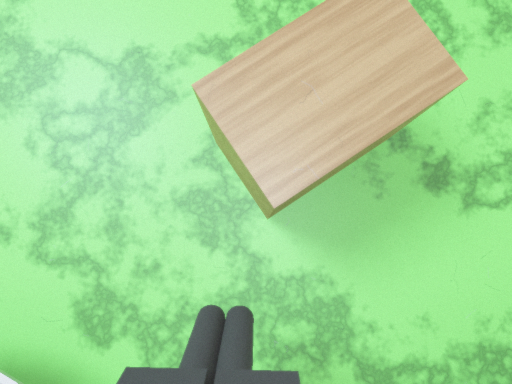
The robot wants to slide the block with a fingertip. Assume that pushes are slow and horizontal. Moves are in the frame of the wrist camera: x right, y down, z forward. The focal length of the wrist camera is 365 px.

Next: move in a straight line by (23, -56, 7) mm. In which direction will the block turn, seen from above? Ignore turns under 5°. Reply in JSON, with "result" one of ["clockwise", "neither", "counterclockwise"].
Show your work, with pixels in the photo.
The push goes from (225, 336) to (291, 174).
In the photo, it goes mostly up.
The center of mass is at (312, 118). Projected to the push's height, it's at (321, 98).
The push's line passes through the center of mass.
Pushing up, through the center of mass, slides it with almost no turn.
Answer: {"result": "neither"}

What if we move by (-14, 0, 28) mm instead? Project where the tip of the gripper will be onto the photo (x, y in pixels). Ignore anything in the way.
(197, 310)

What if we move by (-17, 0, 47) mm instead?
(198, 296)

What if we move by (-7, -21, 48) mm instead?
(219, 252)

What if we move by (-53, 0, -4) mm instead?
(63, 341)

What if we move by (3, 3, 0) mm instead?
(235, 344)

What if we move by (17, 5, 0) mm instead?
(274, 350)
